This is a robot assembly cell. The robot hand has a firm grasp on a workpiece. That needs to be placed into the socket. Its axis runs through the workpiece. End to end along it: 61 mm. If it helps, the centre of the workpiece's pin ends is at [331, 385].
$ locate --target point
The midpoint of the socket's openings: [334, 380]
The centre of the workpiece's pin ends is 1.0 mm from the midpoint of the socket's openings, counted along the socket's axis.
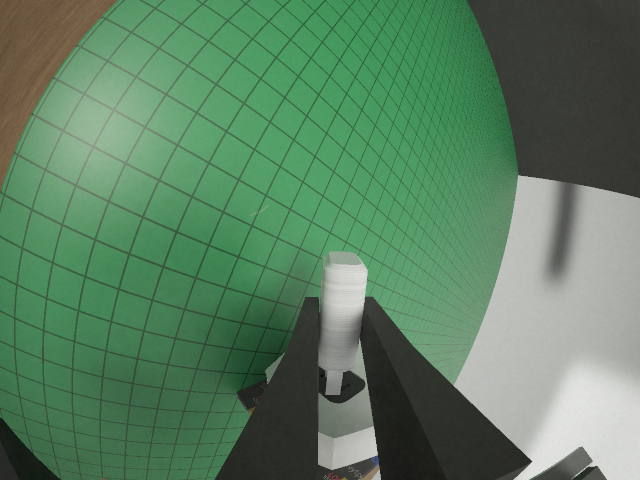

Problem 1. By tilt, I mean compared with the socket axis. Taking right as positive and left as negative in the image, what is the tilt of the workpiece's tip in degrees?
-3°
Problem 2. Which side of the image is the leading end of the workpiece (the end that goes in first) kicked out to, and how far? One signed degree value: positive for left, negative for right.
3°
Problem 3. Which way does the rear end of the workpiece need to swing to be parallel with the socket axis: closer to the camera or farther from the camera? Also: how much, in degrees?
closer, 6°
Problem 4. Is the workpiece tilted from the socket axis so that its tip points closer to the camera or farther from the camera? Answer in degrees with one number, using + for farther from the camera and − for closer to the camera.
-6
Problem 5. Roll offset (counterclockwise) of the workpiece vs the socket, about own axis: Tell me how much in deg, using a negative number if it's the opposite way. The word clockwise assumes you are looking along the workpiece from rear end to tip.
-40
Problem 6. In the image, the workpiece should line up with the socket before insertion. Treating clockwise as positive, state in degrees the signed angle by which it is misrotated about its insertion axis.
+40°
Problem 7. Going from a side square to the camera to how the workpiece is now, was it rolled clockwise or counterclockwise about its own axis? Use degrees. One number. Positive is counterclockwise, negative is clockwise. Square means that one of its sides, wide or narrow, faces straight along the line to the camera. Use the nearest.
6
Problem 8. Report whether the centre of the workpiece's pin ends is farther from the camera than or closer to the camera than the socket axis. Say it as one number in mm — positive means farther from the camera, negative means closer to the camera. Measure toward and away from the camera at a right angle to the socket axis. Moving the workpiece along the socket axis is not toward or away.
-4
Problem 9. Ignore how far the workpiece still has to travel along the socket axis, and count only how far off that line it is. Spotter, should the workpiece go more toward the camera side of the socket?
No
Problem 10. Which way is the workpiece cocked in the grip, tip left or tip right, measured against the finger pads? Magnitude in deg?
left, 3°
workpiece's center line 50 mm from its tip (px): [342, 284]
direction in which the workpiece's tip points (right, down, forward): [-0.06, 0.99, 0.16]
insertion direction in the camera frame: [0.00, 0.97, 0.25]
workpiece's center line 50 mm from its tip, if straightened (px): [335, 289]
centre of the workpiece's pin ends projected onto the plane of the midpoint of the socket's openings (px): [331, 386]
